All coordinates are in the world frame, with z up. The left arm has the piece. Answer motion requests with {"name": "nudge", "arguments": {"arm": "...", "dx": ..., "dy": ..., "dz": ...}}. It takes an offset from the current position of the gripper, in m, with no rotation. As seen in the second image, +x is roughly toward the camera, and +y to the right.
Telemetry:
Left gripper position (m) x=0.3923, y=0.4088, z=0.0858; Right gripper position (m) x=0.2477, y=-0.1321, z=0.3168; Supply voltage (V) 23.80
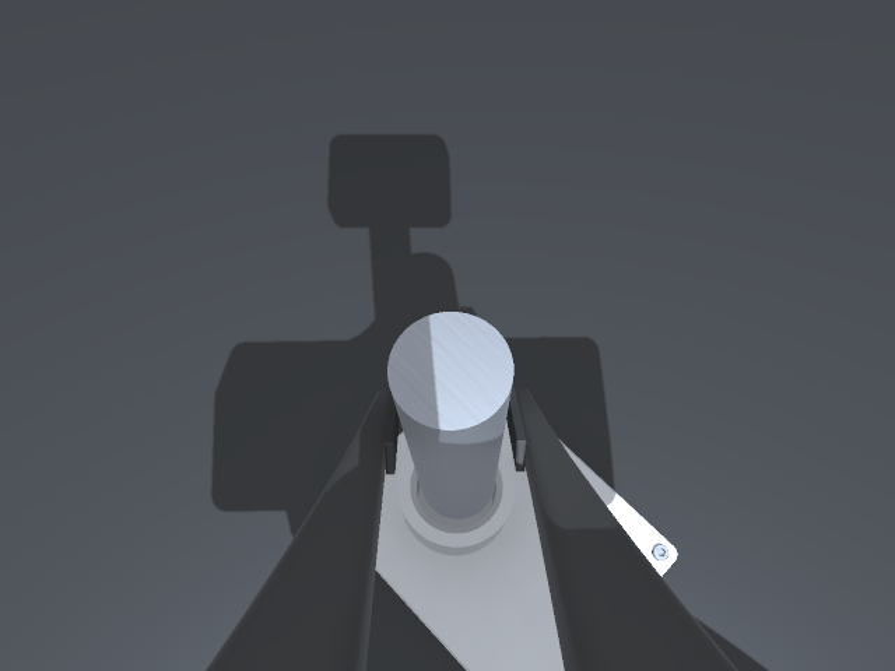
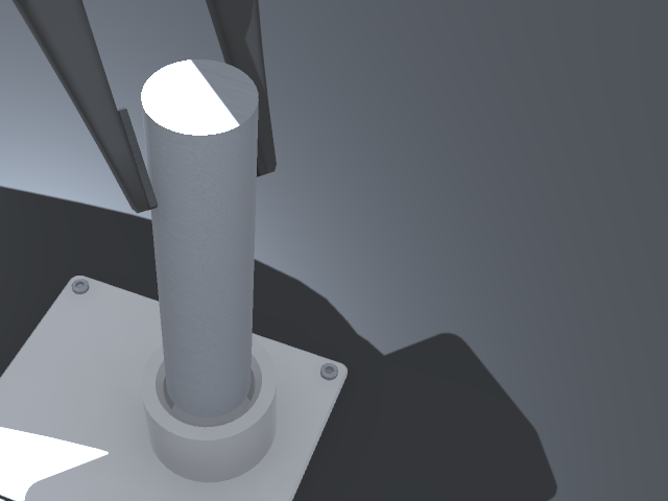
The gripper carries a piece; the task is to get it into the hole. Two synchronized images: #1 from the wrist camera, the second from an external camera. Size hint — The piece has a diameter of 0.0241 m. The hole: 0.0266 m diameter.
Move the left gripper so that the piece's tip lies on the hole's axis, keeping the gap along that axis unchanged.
{"name": "nudge", "arguments": {"arm": "left", "dx": -0.0011, "dy": 0.0001, "dz": 0.0000}}
